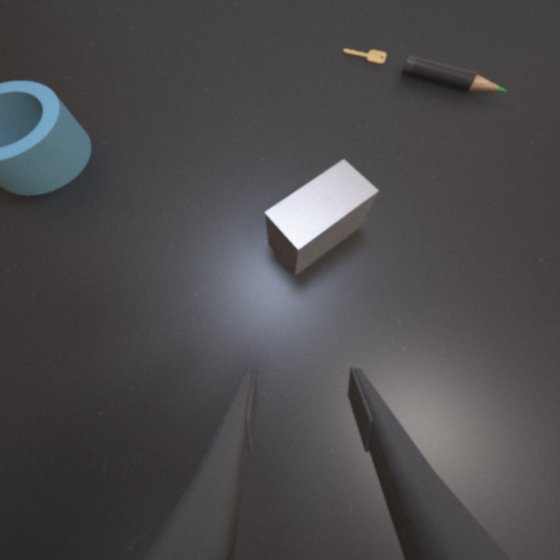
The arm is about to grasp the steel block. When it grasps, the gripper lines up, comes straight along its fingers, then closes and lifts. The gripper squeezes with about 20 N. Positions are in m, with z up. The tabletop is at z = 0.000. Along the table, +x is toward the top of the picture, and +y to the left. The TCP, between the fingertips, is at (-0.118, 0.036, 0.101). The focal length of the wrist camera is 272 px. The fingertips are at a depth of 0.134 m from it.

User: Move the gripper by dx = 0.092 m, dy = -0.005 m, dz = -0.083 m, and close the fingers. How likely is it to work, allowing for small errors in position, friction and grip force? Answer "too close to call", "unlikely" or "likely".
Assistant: unlikely

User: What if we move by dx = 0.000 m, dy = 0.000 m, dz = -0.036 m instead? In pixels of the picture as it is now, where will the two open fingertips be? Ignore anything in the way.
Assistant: (262, 380) and (335, 380)

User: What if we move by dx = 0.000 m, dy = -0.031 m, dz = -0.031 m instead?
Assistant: (312, 380) and (388, 380)

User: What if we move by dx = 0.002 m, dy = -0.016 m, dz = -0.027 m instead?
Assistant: (288, 376) and (364, 376)

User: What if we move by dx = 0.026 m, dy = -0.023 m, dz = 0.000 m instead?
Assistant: (302, 328) and (389, 327)
